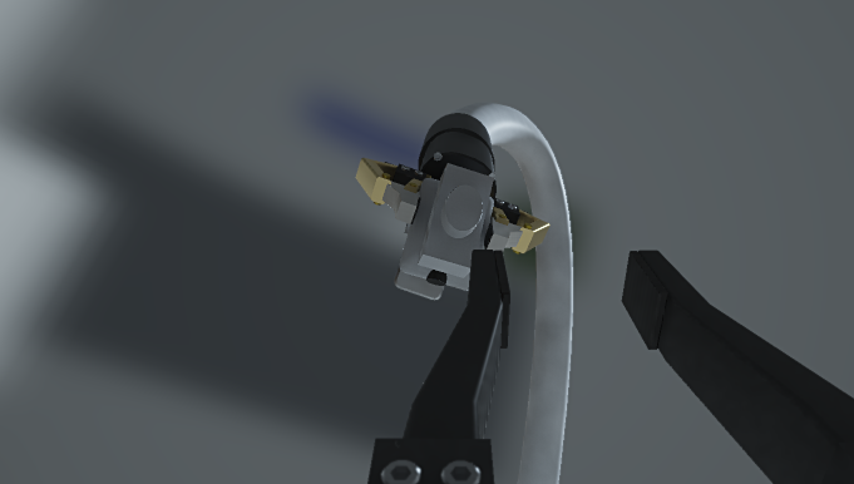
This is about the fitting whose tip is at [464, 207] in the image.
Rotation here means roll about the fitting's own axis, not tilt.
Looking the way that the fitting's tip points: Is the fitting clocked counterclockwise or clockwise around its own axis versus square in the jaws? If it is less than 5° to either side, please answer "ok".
ok
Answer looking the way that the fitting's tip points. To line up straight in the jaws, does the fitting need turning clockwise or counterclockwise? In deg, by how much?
2.5° counterclockwise
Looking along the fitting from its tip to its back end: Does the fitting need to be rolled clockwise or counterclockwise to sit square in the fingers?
clockwise
